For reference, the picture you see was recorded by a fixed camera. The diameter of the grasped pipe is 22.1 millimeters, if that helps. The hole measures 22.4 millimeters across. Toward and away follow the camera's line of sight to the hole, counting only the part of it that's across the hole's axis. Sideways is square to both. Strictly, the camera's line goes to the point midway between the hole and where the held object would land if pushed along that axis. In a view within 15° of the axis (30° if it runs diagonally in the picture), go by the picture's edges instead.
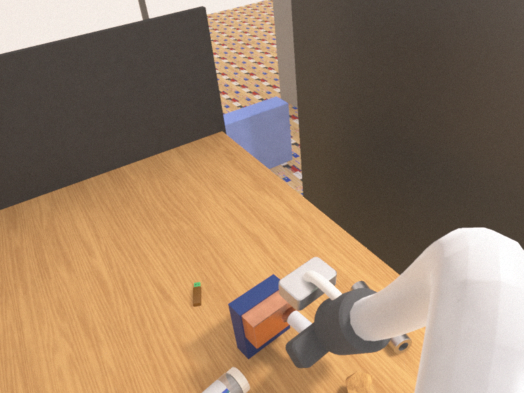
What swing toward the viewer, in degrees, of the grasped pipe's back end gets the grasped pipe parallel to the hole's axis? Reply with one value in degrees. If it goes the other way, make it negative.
1
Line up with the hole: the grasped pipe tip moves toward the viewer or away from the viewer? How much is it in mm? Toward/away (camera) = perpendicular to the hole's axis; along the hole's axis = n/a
Hard to tell from this view: somewhere between 9.0 mm toward and 3.0 mm away. I'd look again from closer, or from another side.
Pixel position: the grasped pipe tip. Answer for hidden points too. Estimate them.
x=292, y=317
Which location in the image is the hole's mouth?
x=288, y=314
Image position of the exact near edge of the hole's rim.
x=285, y=311
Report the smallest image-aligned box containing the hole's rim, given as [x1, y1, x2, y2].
[282, 308, 294, 321]
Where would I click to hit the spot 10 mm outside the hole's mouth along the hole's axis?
x=293, y=318
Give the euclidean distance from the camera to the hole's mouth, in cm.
69.6 cm
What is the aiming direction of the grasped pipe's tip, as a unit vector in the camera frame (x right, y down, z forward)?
[-0.64, -0.41, 0.65]
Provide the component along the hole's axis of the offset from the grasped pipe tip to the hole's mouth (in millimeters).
8.0 mm
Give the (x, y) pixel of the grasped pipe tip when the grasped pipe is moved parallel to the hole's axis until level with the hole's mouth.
x=289, y=314
